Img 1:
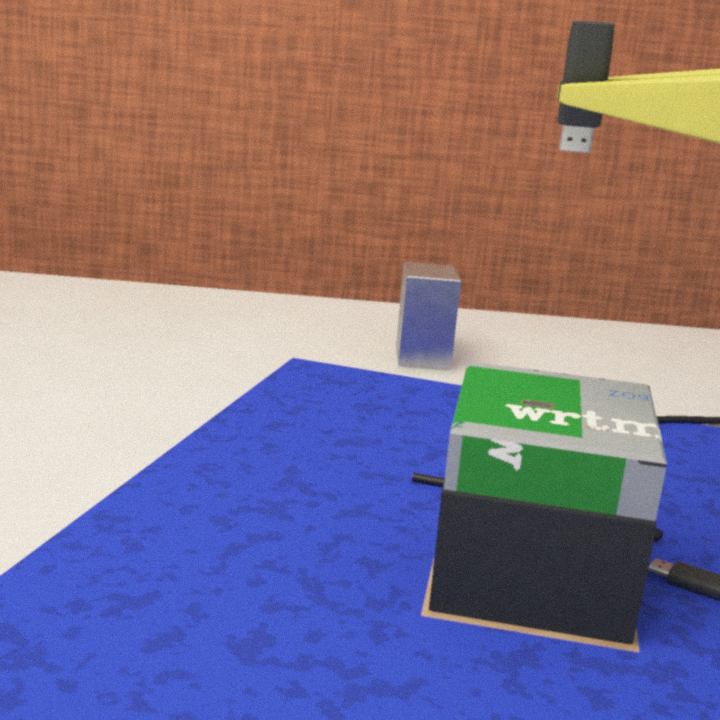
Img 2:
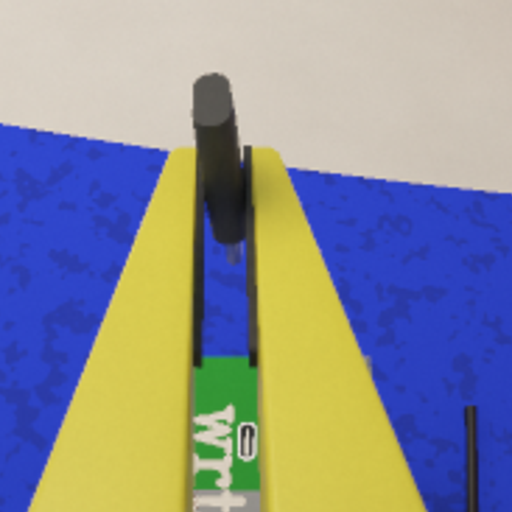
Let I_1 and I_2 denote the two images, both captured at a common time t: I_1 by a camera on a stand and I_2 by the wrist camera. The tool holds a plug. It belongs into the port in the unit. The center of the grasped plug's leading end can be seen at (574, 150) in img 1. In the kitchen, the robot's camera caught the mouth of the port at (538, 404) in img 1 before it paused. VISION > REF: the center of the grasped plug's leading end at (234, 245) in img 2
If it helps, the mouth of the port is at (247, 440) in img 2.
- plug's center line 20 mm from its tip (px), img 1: (586, 74)
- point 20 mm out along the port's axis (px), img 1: (547, 340)
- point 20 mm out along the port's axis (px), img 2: (246, 401)
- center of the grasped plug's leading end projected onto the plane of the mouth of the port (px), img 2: (240, 440)
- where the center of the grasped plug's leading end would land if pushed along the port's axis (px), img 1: (537, 406)
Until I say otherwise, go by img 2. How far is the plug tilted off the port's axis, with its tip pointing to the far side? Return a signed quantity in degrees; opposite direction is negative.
0
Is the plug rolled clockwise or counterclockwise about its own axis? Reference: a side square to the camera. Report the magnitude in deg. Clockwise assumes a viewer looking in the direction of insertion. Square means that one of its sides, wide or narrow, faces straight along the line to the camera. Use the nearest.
clockwise, 6 deg
